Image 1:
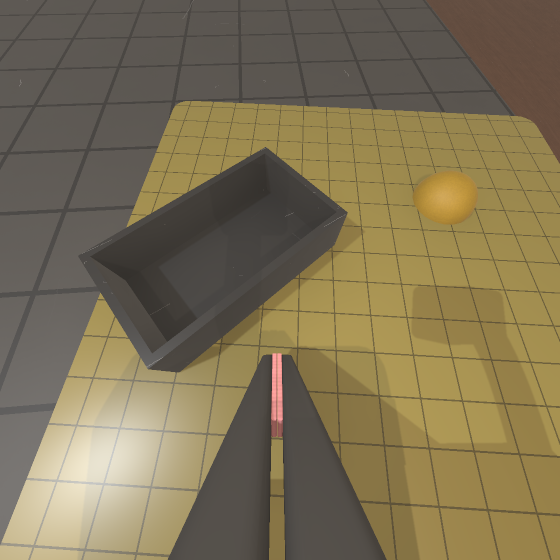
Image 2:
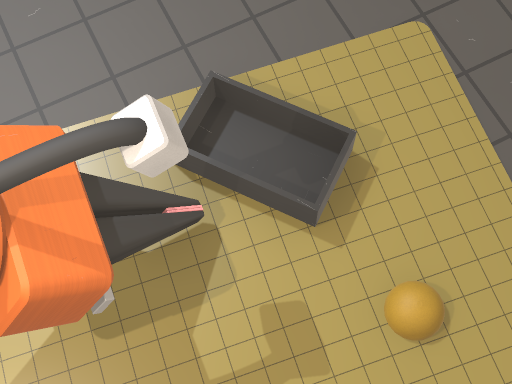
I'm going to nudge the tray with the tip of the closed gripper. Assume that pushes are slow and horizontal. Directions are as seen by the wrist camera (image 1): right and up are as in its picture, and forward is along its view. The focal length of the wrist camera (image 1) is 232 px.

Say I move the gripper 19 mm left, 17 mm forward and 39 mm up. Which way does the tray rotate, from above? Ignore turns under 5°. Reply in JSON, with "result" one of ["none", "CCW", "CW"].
{"result": "none"}
